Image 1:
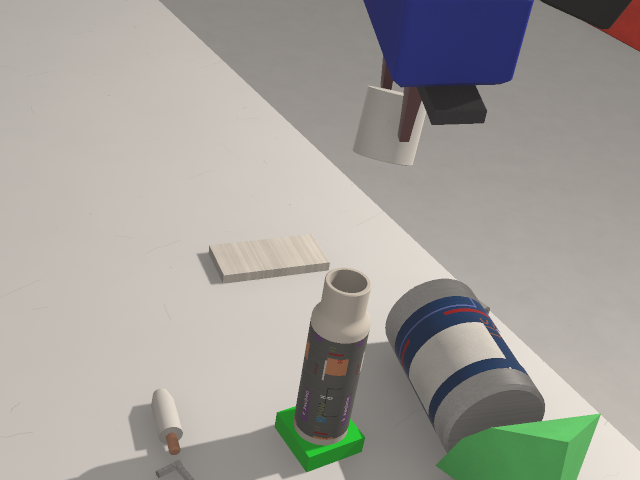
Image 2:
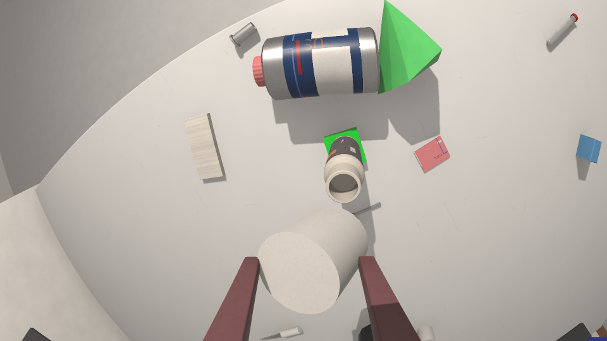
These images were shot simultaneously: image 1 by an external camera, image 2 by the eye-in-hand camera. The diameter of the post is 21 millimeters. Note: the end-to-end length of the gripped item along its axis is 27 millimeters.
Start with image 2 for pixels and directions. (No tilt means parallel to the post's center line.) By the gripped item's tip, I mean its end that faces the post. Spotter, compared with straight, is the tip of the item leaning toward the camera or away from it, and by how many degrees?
Away from the camera, 10°
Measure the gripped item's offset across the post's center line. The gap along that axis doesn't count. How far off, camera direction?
5.1 mm too close to the camera.
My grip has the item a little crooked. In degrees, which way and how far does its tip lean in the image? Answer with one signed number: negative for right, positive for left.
-19°
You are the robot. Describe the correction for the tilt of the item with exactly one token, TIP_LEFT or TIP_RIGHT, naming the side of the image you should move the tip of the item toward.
TIP_LEFT
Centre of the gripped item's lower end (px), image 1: (382, 157)
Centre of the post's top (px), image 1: (348, 281)
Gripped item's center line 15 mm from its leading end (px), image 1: (391, 122)
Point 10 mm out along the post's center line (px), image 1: (351, 263)
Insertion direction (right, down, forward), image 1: [-0.13, 0.82, 0.56]
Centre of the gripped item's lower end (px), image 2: (333, 240)
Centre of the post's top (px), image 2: (343, 187)
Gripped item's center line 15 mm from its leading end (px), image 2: (315, 257)
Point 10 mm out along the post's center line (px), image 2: (343, 194)
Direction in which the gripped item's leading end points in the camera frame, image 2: [0.48, -0.12, 0.87]
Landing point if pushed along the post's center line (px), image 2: (339, 179)
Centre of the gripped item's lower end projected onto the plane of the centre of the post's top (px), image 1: (358, 277)
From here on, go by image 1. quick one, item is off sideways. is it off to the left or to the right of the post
to the right
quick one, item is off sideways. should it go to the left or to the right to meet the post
to the left
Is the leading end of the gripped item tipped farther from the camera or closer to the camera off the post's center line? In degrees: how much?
22° closer
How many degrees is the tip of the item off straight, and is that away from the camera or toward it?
22°, toward the camera
